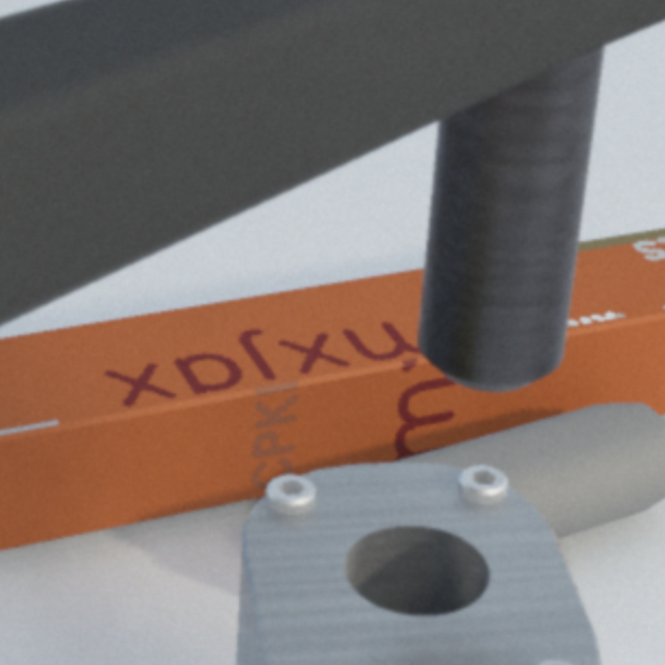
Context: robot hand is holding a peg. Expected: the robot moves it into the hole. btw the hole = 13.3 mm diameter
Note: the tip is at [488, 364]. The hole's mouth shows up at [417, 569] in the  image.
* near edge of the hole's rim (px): [411, 615]
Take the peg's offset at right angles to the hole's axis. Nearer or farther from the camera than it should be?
farther
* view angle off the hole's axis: 52°
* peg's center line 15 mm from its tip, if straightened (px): [505, 216]
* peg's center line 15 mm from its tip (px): [505, 216]
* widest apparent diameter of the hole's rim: 145 px
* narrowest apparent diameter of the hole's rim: 90 px
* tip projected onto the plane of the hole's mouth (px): [468, 534]
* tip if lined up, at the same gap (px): [435, 396]
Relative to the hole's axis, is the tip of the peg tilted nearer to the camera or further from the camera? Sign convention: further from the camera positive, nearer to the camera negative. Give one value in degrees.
0
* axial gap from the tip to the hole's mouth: 19 mm
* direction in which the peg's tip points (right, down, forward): [-0.08, 0.86, 0.50]
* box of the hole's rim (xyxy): [344, 525, 489, 616]
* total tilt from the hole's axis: 0°
